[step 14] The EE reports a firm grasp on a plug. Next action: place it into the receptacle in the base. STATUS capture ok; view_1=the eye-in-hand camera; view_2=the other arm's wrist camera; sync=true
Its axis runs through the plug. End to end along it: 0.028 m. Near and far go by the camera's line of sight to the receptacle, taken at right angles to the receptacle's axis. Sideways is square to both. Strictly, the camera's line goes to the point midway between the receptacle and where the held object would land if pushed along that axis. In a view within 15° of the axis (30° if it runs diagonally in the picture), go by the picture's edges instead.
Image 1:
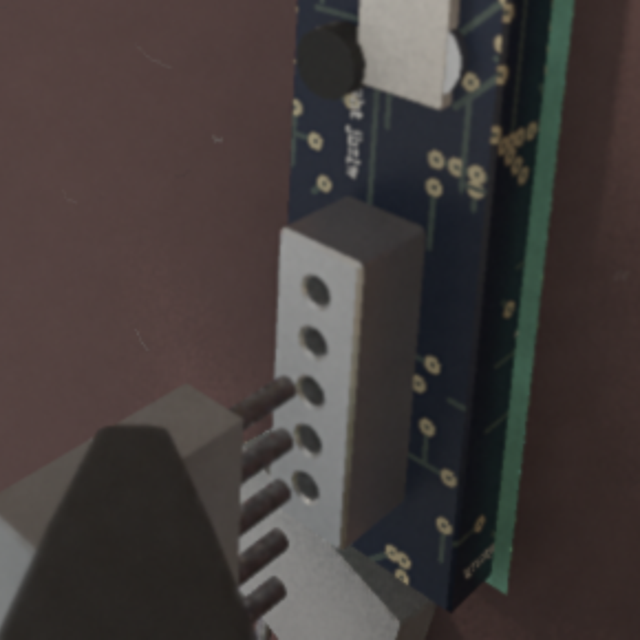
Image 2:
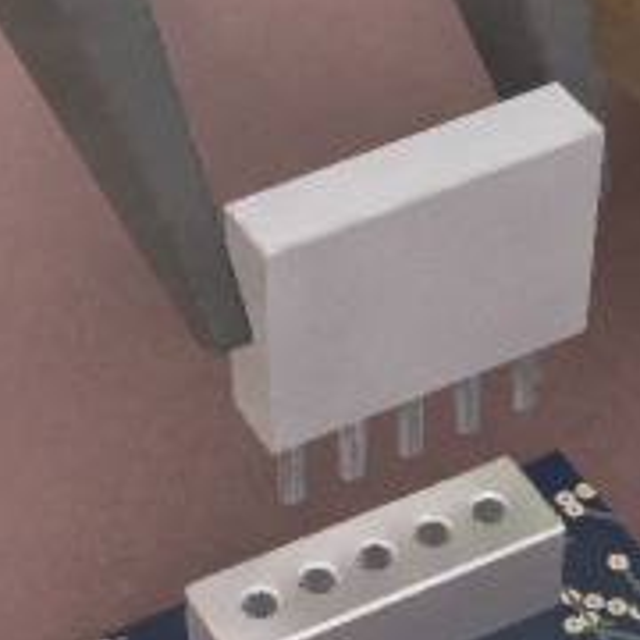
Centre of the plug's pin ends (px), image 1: (282, 489)
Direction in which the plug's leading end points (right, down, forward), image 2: [0.10, 0.66, 0.74]
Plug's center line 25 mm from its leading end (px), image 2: (414, 201)
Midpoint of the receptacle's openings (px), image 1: (310, 392)
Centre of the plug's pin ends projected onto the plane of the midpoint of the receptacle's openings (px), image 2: (406, 508)
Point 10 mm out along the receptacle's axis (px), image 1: (234, 443)
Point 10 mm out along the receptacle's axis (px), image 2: (376, 467)
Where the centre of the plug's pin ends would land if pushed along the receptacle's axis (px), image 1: (334, 451)
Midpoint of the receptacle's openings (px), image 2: (375, 554)
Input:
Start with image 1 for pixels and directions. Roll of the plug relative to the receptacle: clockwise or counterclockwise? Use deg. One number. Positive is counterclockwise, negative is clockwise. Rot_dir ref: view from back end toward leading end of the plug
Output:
0
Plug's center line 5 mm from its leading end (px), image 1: (242, 519)
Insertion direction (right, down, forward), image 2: [0.10, 0.66, 0.74]
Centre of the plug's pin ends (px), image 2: (408, 447)
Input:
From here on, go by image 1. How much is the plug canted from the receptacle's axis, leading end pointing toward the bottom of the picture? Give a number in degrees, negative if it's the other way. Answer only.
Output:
0
